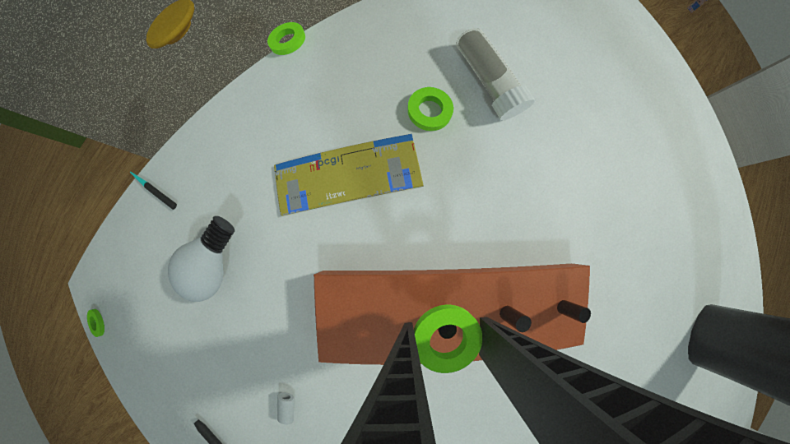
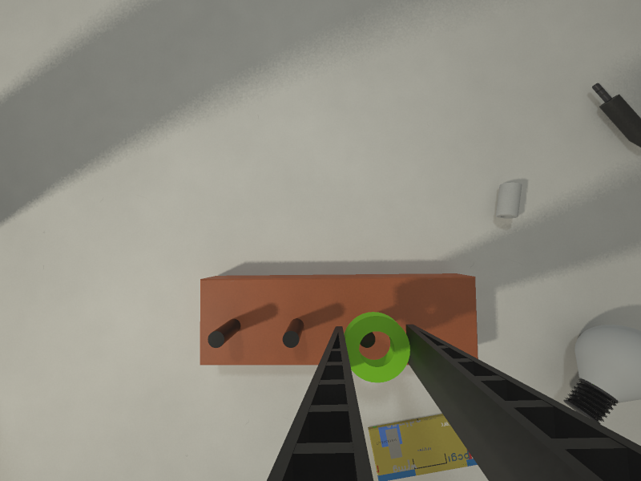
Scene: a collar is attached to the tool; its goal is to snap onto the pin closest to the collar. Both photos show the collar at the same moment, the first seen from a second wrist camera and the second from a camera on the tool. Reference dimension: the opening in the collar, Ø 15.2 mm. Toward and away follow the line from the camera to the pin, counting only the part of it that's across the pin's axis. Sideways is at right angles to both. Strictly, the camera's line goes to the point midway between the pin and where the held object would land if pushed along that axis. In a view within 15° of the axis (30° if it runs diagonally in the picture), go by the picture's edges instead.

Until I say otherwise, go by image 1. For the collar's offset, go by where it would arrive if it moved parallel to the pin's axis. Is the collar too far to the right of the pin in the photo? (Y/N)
N
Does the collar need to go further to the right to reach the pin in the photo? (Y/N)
Y
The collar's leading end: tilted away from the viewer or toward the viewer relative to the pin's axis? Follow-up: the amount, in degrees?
0°
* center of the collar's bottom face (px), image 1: (445, 336)
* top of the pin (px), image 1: (447, 330)
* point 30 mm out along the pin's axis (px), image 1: (462, 355)
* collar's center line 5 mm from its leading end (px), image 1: (447, 340)
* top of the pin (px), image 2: (366, 339)
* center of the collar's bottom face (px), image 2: (373, 343)
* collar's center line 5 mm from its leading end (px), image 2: (375, 347)
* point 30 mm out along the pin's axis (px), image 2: (379, 367)
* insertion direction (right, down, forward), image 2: [0.03, 0.04, 1.00]
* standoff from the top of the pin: 6.7 mm
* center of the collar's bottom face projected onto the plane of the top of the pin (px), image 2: (371, 338)
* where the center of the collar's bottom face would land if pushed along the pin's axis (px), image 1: (443, 331)
